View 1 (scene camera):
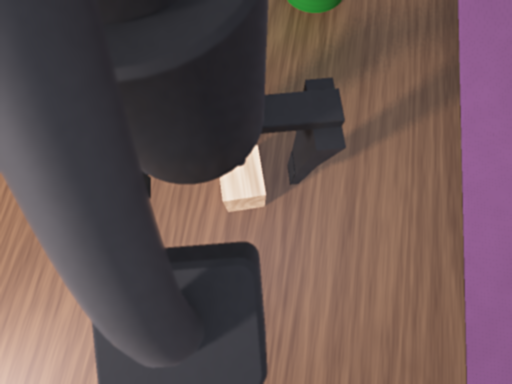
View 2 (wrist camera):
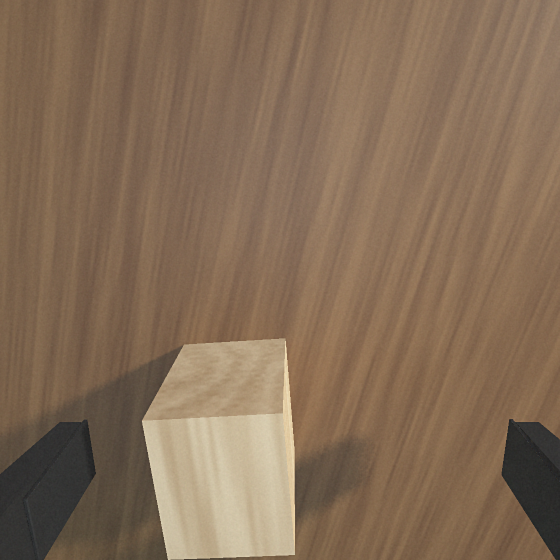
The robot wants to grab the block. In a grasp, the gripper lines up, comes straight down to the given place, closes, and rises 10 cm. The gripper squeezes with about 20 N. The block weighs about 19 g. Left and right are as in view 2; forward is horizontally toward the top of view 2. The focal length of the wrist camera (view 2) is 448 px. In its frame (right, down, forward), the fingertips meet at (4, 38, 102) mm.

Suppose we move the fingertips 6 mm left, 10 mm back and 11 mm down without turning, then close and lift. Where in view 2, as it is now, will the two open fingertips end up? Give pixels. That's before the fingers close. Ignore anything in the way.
(92, 450) and (456, 451)

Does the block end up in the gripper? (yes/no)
yes
